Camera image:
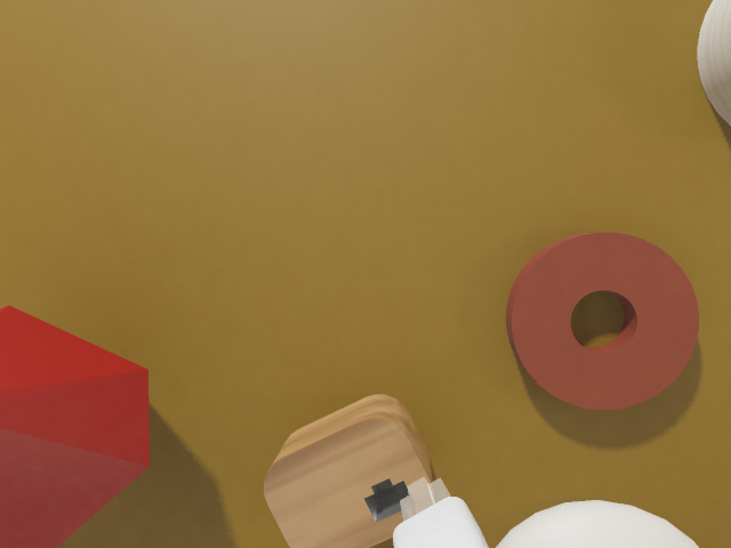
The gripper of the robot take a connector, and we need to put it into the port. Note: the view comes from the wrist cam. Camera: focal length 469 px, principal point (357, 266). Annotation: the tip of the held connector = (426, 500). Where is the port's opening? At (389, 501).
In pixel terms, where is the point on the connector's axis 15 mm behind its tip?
(436, 534)
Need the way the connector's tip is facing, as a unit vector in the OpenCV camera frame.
[0.00, 0.00, 1.00]
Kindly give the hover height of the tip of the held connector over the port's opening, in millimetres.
11.4 mm
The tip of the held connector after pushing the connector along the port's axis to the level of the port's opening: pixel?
(424, 477)
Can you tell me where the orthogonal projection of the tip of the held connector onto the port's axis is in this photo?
(388, 526)
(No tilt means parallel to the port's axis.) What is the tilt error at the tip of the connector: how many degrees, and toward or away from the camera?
3.0° away from the camera
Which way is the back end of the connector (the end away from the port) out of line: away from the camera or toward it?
Toward it
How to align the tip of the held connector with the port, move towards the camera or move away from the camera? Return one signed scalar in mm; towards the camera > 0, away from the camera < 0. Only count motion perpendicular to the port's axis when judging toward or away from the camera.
-7.1
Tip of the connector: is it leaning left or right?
Left.
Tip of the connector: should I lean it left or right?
Right.
